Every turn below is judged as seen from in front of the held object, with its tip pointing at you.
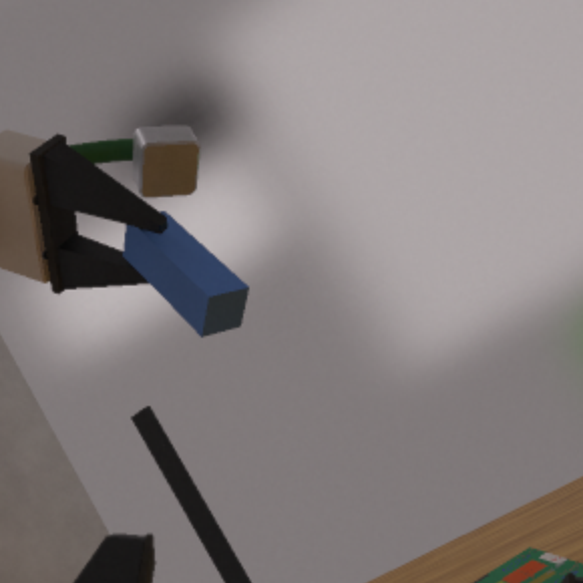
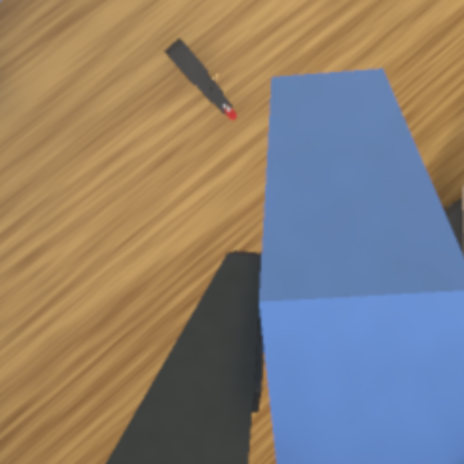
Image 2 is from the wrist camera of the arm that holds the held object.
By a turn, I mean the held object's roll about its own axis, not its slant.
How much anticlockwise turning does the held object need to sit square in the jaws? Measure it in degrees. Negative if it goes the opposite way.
9.8

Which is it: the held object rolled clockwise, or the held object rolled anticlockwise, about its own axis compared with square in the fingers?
Clockwise
